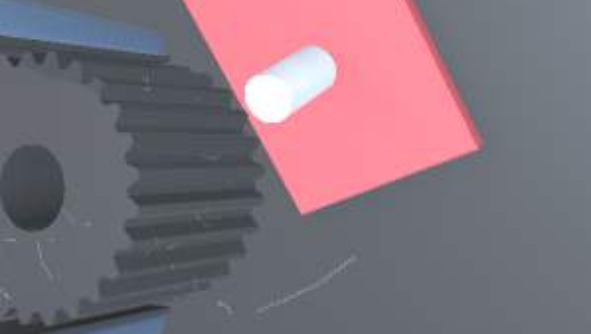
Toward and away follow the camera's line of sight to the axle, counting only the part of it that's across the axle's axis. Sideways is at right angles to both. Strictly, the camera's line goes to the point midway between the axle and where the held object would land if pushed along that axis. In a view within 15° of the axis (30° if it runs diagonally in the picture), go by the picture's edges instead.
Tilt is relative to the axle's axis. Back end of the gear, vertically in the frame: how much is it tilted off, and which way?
21.4°, up

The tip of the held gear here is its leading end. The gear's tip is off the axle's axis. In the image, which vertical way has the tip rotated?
Down

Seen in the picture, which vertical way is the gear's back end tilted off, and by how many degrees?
Up, 21.4°

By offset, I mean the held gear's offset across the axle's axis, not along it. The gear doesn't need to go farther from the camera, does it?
Yes, it does.

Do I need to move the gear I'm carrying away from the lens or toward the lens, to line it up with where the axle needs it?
I need to move it away from the lens.
